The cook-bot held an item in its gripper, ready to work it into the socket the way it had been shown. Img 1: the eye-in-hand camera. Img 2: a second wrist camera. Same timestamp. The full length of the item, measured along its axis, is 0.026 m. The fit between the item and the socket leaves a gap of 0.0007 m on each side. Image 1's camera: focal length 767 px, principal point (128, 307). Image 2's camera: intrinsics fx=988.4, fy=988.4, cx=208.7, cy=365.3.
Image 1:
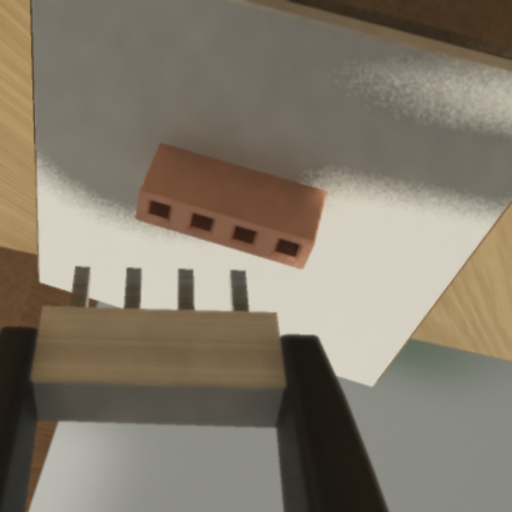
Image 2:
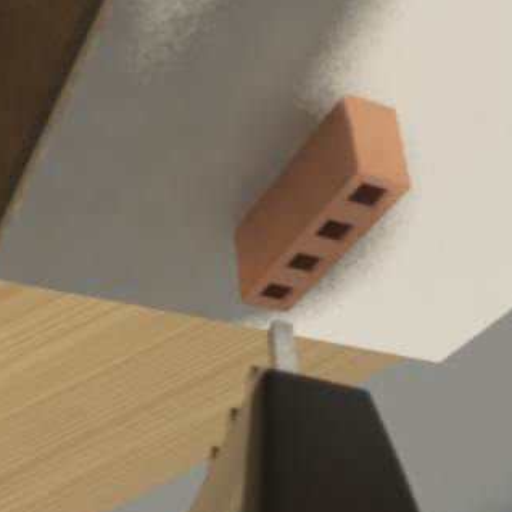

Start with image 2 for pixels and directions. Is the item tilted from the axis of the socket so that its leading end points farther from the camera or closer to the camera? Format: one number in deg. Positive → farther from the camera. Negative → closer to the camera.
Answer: +18

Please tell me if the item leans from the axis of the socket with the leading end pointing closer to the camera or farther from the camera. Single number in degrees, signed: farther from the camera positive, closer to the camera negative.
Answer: +18

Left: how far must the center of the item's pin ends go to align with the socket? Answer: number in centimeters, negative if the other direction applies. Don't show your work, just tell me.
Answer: -1.17

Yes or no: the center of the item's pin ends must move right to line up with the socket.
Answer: yes

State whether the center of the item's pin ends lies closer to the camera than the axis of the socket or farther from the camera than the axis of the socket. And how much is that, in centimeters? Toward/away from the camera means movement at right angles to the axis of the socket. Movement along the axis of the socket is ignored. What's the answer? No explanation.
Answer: farther, 0.07 cm

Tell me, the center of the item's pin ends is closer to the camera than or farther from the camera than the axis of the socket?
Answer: farther

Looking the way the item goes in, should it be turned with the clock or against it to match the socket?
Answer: With it

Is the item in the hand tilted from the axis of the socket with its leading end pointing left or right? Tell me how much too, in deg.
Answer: right, 1°

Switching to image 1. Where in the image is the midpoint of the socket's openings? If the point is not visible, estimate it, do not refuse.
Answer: (222, 230)

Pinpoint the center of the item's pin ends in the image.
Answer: (159, 273)

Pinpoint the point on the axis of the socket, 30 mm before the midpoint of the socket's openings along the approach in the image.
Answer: (176, 367)

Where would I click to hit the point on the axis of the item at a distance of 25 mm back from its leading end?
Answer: (156, 402)

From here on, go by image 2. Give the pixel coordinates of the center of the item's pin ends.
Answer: (246, 394)

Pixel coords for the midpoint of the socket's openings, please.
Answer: (318, 249)

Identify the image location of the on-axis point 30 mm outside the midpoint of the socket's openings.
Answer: (347, 452)

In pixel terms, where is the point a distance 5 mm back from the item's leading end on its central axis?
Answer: (248, 423)

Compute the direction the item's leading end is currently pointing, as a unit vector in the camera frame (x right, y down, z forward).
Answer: [0.00, -0.70, 0.71]

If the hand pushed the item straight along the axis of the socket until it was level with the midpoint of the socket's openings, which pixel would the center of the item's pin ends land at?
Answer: (234, 262)

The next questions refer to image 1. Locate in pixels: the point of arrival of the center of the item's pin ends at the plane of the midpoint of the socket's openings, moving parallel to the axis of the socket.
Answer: (193, 183)
